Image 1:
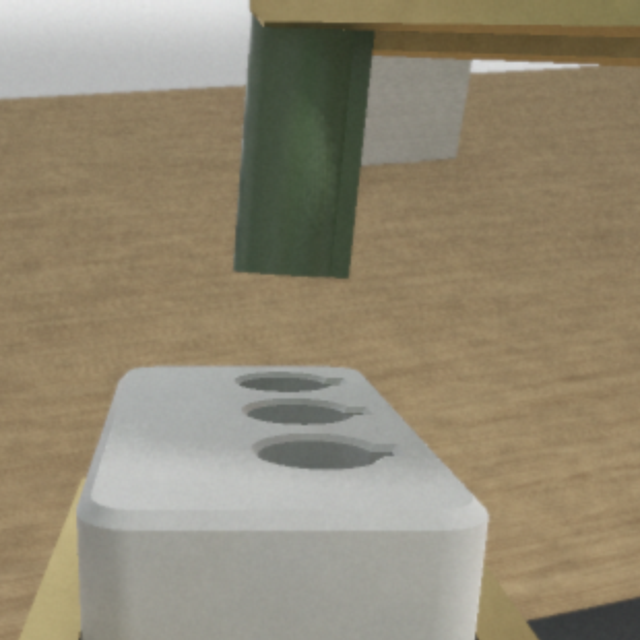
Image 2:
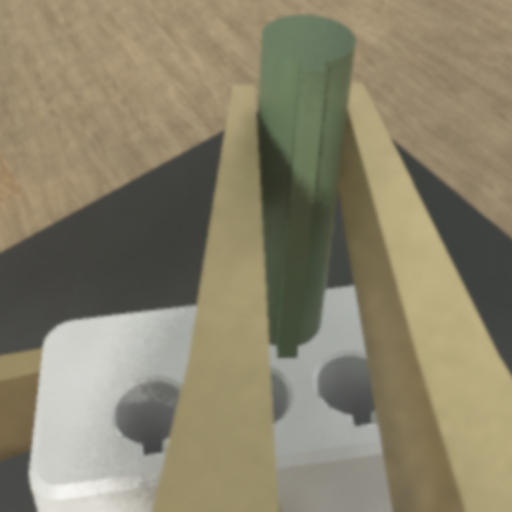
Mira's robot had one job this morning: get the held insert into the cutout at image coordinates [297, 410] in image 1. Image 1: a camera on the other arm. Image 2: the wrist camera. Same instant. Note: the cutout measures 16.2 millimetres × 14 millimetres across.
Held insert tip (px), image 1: (282, 274)
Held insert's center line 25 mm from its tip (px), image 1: (298, 78)
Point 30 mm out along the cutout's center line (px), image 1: (306, 179)
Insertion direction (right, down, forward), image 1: [0.00, 0.95, 0.32]
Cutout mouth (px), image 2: (252, 395)
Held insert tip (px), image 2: (284, 317)
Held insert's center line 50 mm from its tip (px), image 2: (303, 93)
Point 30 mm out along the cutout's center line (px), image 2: (246, 279)
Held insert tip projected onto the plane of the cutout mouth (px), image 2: (285, 381)
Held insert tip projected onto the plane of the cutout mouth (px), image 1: (277, 399)
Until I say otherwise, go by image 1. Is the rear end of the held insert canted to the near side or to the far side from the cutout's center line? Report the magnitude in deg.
Far side, 4 degrees
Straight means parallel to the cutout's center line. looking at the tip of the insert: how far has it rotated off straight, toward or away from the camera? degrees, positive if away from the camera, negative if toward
-4°
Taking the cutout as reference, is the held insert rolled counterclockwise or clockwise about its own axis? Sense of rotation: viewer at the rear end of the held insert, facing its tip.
Clockwise
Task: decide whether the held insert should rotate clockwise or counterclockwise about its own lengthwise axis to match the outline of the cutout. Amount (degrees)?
Counterclockwise, 7 degrees
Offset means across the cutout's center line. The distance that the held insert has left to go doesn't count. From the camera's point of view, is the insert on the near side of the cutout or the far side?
The far side.
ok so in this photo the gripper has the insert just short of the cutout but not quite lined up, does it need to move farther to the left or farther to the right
farther to the right
